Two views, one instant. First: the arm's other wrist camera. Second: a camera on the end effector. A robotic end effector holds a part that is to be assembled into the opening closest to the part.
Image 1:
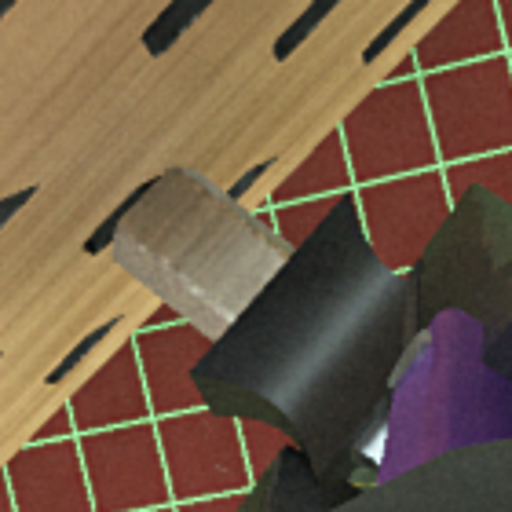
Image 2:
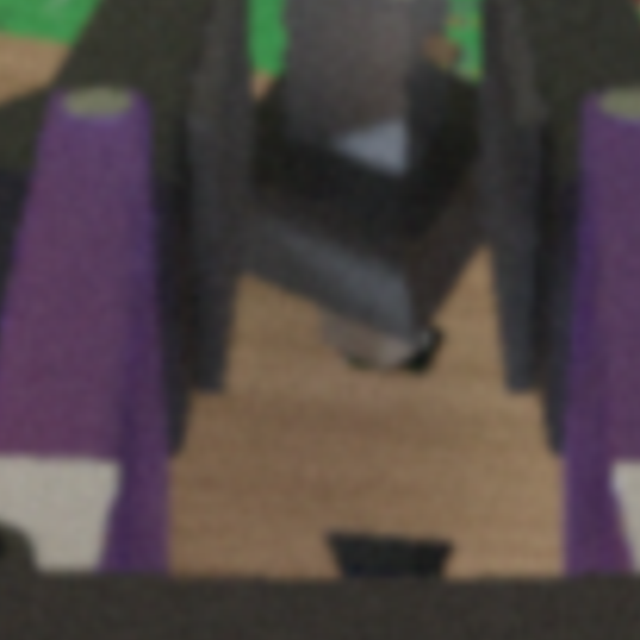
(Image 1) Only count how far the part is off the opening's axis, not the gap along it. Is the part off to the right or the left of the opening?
It's off to the right.

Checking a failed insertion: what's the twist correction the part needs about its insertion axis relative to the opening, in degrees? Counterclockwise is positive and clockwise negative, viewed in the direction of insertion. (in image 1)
28°

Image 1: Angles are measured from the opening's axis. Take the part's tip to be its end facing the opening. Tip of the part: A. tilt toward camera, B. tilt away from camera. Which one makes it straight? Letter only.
A

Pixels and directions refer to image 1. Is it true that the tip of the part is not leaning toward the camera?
Yes

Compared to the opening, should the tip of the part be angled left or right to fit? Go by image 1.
Right.

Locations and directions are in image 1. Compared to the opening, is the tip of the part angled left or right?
Left.
